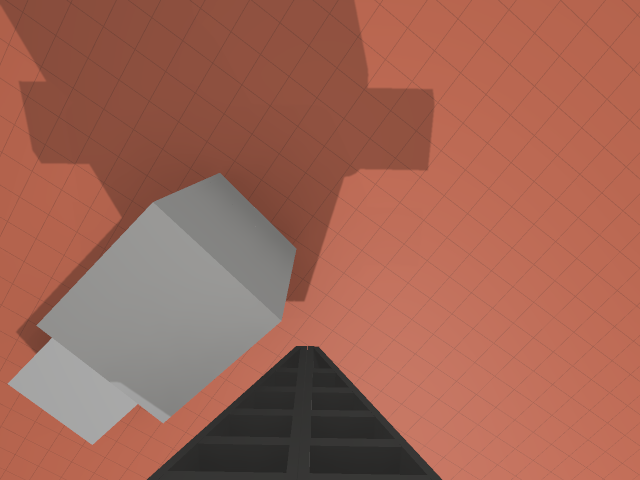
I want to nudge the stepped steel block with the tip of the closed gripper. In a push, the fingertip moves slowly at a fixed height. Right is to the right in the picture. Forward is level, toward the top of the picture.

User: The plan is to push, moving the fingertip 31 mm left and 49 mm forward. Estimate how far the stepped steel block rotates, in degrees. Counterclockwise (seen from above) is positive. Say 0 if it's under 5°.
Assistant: 40

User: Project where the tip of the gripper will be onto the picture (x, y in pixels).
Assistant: (212, 230)

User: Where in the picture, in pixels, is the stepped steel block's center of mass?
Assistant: (166, 305)

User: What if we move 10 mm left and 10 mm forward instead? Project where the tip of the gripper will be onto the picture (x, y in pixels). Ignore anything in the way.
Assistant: (278, 334)

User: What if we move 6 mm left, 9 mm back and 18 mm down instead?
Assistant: (295, 351)

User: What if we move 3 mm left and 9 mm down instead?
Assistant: (299, 346)

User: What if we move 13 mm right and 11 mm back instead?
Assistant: (341, 384)

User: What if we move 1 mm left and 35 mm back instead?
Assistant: (306, 434)
